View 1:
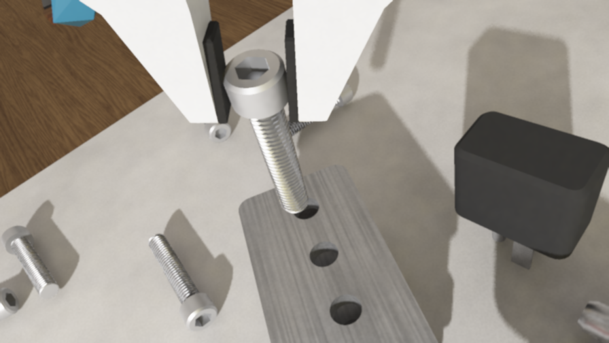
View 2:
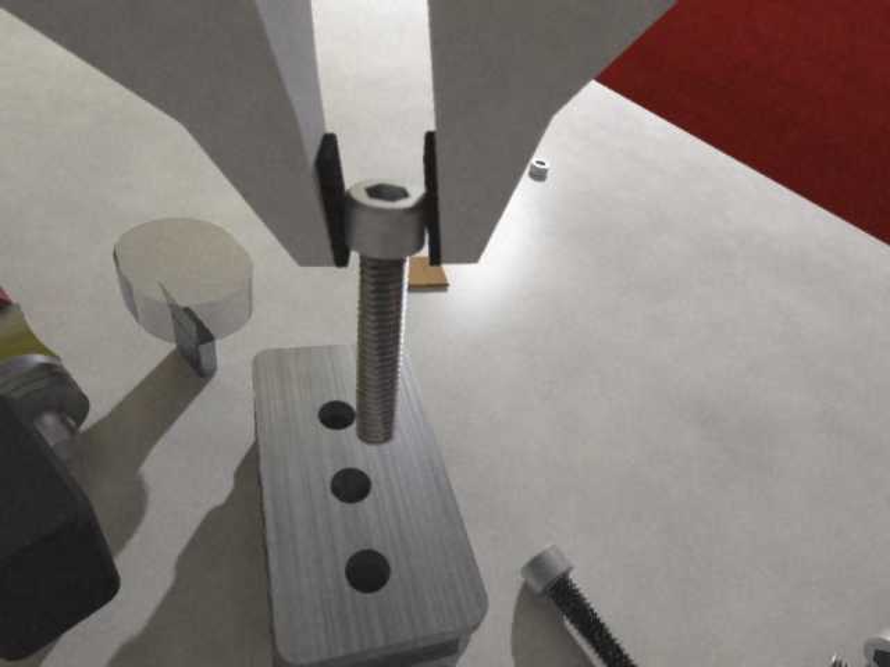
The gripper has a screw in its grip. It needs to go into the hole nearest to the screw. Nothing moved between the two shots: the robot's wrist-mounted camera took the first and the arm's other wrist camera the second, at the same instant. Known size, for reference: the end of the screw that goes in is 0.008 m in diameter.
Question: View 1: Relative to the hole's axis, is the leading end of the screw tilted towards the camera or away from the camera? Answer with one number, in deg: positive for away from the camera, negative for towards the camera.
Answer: +8.9
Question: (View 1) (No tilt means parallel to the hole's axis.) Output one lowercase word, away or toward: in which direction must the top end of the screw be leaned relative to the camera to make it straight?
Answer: away
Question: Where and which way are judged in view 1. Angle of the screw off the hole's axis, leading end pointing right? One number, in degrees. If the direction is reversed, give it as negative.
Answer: -2.6
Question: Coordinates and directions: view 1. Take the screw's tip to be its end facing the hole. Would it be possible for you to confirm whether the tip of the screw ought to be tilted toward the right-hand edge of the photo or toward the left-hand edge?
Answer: It ought to be tilted toward the right-hand edge.
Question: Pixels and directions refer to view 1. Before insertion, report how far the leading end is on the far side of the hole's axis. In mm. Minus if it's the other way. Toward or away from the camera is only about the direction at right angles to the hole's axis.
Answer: +3
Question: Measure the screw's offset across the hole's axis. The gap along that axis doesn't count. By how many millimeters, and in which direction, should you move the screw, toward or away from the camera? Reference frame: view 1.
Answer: 3 mm toward the camera
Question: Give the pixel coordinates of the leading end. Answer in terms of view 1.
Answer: (294, 201)
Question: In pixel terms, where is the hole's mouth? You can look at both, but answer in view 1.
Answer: (323, 254)
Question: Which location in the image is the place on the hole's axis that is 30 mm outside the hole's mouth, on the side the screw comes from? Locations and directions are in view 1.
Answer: (299, 192)
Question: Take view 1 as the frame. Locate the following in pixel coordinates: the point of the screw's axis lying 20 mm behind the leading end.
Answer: (281, 158)
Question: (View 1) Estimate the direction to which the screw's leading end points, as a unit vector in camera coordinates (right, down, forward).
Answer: [0.16, 0.57, 0.81]
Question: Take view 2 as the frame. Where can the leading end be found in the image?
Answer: (375, 432)
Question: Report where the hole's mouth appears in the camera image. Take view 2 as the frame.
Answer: (350, 485)
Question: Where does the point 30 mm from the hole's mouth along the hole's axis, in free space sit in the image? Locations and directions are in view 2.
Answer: (364, 398)
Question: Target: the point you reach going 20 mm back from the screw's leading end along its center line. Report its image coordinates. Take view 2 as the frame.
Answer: (379, 350)
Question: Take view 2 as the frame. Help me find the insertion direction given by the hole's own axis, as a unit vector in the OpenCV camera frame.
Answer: [-0.19, 0.71, 0.67]
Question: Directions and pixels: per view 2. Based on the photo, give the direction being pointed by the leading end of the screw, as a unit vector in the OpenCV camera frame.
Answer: [-0.10, 0.81, 0.58]
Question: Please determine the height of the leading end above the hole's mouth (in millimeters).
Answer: 24
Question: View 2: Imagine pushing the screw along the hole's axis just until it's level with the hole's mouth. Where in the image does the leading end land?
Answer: (363, 497)
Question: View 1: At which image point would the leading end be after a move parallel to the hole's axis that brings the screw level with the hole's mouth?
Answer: (314, 248)
